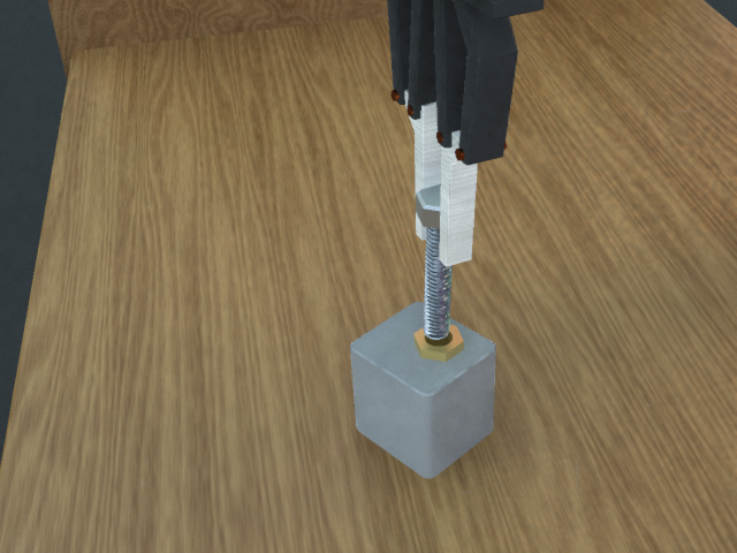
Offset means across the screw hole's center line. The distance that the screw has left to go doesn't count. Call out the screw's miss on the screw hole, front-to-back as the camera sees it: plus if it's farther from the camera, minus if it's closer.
+2.0 mm
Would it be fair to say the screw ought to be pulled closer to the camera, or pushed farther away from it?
pulled
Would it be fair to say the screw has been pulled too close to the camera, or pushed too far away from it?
pushed
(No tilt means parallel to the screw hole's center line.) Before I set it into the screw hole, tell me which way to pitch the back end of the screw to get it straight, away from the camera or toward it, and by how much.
Away from the camera by 5°
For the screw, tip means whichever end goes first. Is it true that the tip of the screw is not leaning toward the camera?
Yes
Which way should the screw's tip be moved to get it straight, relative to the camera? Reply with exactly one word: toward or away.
toward
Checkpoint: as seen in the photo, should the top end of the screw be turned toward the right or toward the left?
left
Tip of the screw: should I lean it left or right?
Right.
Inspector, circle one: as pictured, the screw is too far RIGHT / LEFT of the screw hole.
Left
